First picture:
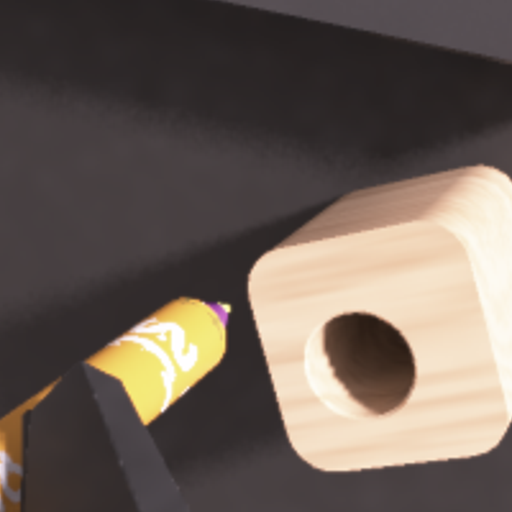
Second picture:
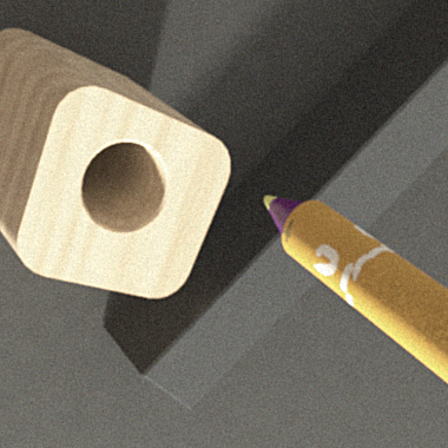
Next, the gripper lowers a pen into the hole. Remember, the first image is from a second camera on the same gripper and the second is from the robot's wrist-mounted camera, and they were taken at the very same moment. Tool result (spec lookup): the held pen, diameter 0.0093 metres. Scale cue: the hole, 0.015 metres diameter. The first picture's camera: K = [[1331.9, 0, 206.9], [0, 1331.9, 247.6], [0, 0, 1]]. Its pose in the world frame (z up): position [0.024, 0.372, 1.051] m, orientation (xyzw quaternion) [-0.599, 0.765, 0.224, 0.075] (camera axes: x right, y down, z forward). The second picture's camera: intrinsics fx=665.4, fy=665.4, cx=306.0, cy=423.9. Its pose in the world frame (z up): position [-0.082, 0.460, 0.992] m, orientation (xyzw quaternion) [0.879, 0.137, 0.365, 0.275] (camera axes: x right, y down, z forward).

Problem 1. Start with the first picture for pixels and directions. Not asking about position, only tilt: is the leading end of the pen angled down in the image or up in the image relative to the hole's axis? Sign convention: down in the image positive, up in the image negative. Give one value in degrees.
1
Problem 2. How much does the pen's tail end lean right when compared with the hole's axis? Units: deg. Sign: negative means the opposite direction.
1
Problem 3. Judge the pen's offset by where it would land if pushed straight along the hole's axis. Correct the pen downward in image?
Yes
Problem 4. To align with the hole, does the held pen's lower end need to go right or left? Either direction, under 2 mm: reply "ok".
Right
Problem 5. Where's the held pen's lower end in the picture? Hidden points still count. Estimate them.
(225, 307)
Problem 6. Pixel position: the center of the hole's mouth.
(359, 366)
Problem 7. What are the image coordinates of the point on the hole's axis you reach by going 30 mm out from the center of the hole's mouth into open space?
(287, 451)
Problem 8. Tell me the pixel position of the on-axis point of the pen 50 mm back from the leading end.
(32, 458)
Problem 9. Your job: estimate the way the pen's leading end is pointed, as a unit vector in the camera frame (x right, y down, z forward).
[0.37, -0.24, 0.90]
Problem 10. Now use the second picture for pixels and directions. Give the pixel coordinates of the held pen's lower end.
(266, 198)
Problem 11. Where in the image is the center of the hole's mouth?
(126, 188)
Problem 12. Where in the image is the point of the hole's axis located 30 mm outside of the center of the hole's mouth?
(212, 267)
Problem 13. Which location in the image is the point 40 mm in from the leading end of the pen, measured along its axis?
(428, 320)
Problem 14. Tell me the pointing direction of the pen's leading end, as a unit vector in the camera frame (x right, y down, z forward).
[-0.57, -0.59, 0.57]
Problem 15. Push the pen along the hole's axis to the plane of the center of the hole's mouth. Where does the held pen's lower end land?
(218, 163)
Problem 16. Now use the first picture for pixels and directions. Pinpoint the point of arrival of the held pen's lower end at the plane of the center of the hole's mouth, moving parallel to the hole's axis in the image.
(269, 273)
